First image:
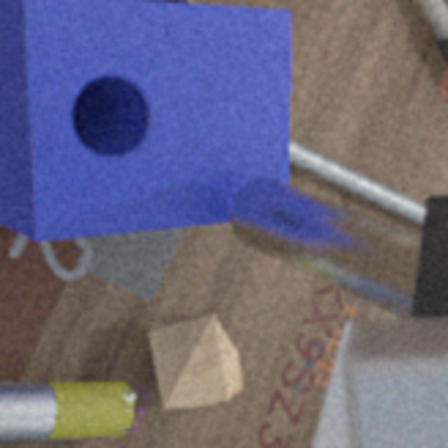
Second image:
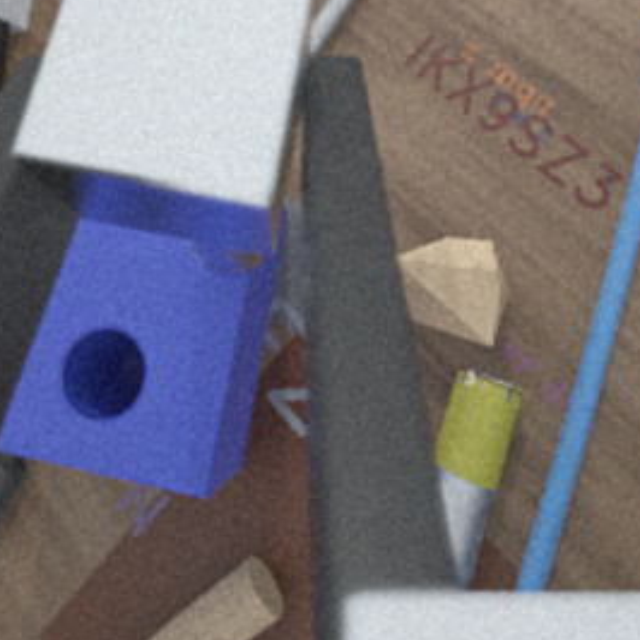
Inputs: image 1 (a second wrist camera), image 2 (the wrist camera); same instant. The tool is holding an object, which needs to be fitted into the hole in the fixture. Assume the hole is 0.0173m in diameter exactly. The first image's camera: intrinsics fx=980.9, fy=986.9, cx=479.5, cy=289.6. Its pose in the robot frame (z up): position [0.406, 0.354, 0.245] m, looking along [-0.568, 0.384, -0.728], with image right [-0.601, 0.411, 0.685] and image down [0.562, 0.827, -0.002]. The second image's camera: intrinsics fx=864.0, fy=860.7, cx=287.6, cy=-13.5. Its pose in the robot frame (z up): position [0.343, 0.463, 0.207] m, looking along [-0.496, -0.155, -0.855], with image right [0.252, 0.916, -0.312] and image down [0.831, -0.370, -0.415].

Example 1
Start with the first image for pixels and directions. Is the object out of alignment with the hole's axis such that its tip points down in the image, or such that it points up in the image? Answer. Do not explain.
up

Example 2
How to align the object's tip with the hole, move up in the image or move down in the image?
up

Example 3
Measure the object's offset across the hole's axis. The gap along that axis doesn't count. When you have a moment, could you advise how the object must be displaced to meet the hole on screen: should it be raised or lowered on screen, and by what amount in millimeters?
Raised, 11 mm

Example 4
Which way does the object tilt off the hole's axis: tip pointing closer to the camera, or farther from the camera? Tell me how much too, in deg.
4° closer

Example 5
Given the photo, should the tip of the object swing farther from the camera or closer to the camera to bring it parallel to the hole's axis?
farther

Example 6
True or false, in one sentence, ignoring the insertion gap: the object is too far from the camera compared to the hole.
True, it is too far from the camera.

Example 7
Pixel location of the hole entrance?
[113, 117]

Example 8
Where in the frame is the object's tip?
[257, 211]

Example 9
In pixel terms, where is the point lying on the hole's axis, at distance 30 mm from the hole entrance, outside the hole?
[179, 134]

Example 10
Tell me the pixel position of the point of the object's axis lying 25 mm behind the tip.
[322, 238]

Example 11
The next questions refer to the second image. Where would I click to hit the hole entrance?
[102, 373]

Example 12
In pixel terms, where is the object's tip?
[230, 233]

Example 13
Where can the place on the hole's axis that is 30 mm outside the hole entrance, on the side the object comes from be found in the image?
[53, 376]

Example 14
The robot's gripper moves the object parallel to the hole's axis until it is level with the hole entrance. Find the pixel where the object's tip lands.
[236, 238]

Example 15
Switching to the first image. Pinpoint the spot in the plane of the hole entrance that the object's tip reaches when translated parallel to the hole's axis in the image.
[240, 205]

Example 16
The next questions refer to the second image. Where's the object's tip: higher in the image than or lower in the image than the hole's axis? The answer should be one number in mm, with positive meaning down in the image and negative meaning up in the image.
-26

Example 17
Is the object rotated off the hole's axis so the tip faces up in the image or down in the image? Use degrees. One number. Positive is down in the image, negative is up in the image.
2

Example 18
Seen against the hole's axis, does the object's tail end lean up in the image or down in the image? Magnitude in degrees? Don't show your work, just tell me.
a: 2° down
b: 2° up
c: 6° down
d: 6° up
b
